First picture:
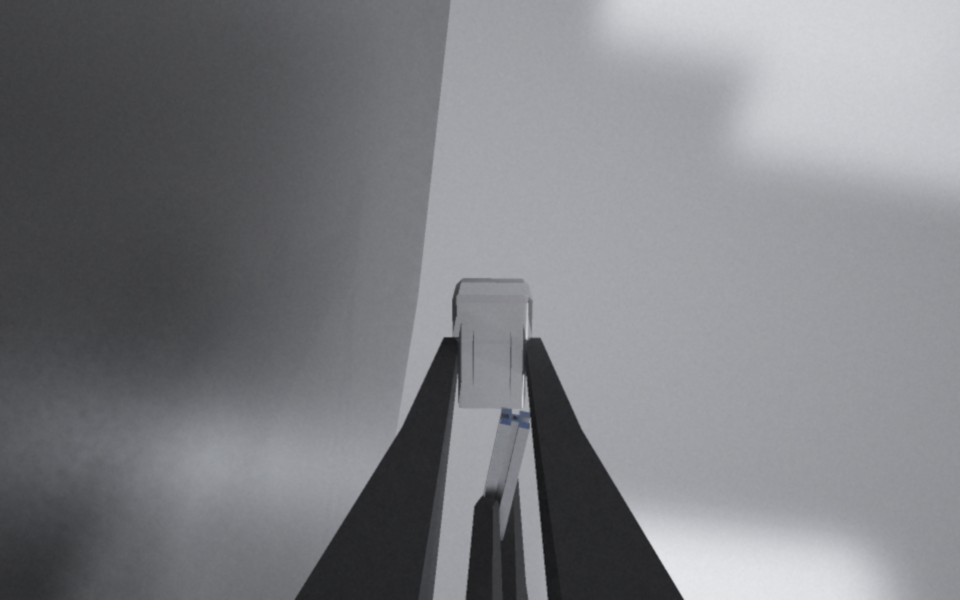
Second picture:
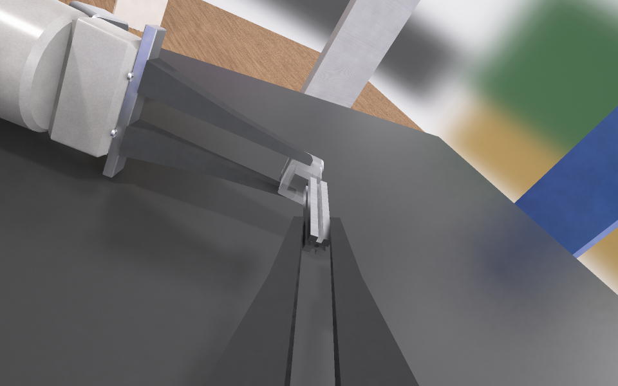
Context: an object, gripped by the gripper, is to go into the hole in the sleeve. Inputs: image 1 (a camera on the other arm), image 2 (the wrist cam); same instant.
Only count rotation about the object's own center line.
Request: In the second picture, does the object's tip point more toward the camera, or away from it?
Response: Away
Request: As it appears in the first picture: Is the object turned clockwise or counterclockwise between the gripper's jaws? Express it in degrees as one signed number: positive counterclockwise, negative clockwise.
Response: 22.2
